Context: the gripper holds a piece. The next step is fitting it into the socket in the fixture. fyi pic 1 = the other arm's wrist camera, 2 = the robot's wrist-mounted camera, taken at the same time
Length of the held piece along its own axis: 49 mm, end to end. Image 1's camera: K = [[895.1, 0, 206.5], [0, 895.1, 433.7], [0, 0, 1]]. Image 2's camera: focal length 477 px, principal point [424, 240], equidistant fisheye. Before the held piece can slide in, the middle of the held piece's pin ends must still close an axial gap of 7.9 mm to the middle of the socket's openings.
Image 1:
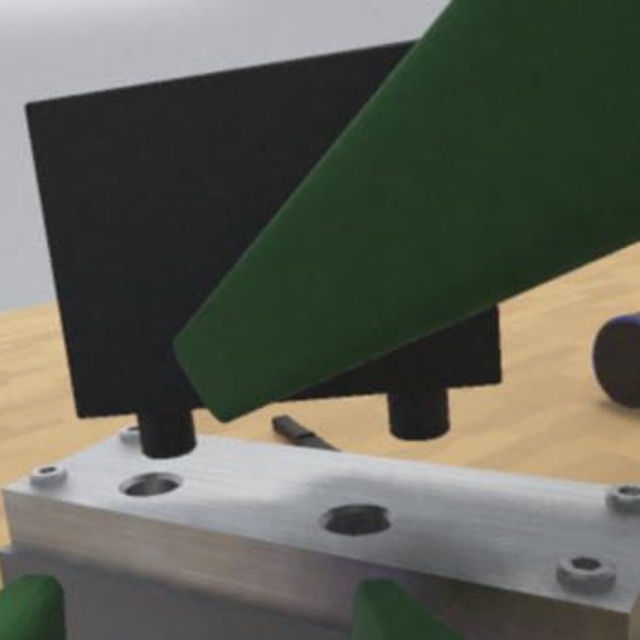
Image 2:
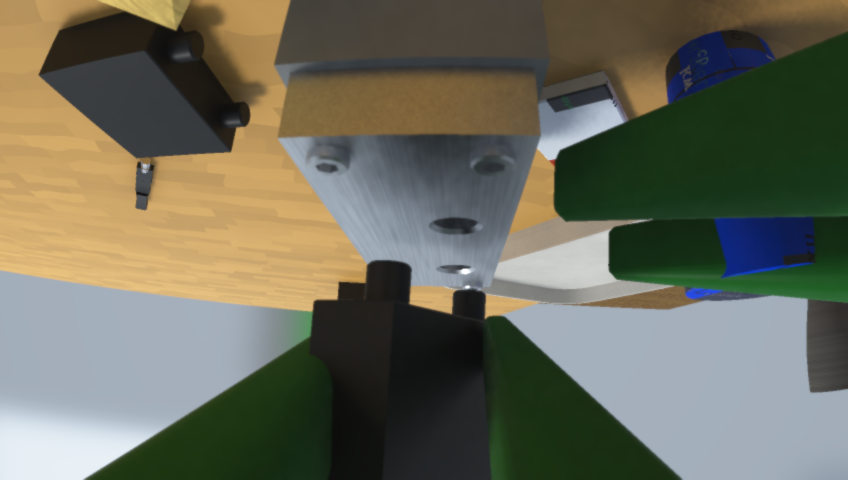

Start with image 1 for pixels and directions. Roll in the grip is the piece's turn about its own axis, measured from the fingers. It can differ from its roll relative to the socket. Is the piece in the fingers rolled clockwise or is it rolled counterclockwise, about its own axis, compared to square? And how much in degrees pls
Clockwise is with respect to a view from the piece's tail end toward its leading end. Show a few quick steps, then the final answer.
Across its leading end, its midline runs from [144, 454] to [449, 432]
Square in the fingers, that would run from [172, 435] to [437, 453]
So it's rolled about 25° counterclockwise
So: 25° counterclockwise
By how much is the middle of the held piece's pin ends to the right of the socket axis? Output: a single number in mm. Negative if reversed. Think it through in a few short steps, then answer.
Leading end at [291, 443], socket at [246, 500]
Gap along the axis ≈ 7.9 mm
Pushed straight in, it lands at [295, 495]
Its miss has a component of 49.6 px right
Scale that way ≈ 7.01 px/mm
Offset = 49.6 / 7.01 = 7.1 mm
So: +7.1
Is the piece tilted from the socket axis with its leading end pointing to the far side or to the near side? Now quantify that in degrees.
3° to the near side
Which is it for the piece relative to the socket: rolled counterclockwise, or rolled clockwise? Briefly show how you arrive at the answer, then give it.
Across its leading end, its midline runs from [144, 454] to [449, 432]
Matched to the socket, that would run from [171, 436] to [437, 453]
So it's rolled about 25° counterclockwise
So: Counterclockwise
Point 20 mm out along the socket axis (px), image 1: [232, 364]
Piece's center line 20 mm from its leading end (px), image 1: [275, 301]
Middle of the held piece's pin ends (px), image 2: [435, 279]
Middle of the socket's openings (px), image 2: [455, 251]
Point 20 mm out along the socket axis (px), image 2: [454, 340]
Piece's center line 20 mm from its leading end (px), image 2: [430, 375]
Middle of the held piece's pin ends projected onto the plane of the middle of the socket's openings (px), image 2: [436, 243]
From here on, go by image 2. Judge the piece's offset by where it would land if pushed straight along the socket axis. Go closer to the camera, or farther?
Farther.
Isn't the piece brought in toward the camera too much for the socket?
Yes
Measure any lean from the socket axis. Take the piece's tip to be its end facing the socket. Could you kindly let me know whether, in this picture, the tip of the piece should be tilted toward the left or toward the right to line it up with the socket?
The tip should be tilted toward the left.
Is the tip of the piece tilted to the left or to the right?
The tip is tilted to the right.
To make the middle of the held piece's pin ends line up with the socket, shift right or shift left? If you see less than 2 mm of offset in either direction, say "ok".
Right
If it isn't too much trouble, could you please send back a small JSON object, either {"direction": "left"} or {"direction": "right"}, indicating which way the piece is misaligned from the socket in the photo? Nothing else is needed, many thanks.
{"direction": "left"}
